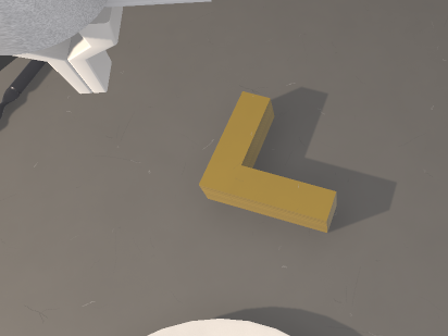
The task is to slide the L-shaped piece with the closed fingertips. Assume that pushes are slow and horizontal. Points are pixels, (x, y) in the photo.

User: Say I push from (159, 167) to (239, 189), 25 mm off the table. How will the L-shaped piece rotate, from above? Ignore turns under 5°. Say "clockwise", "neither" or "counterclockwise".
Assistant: counterclockwise
